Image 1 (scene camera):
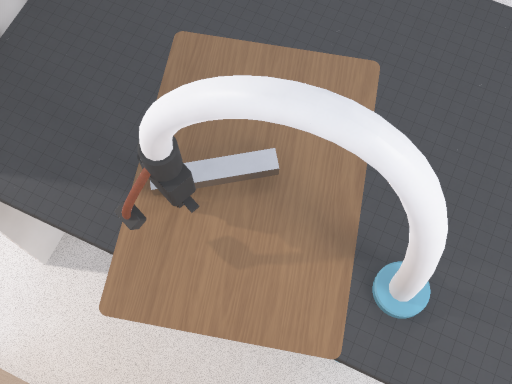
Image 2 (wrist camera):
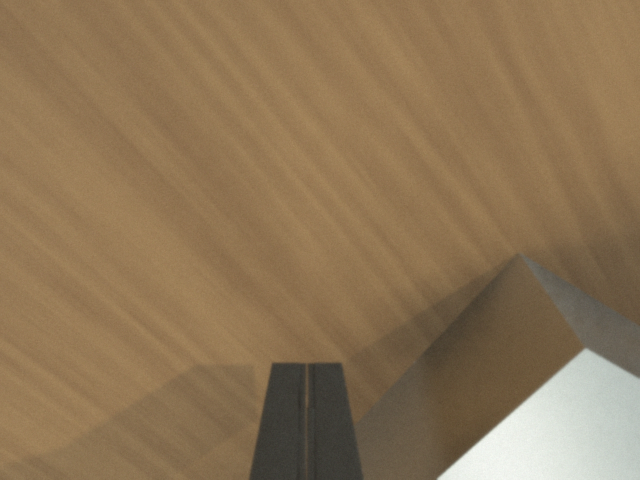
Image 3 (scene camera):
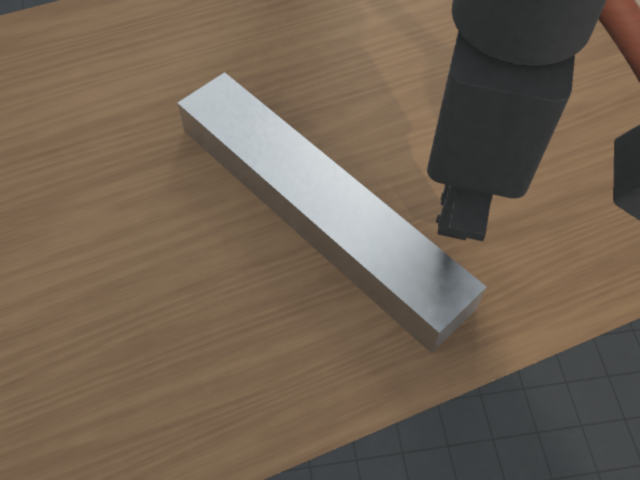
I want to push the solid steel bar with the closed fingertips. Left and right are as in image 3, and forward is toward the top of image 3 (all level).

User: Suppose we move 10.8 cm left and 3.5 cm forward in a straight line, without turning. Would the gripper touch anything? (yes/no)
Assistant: yes
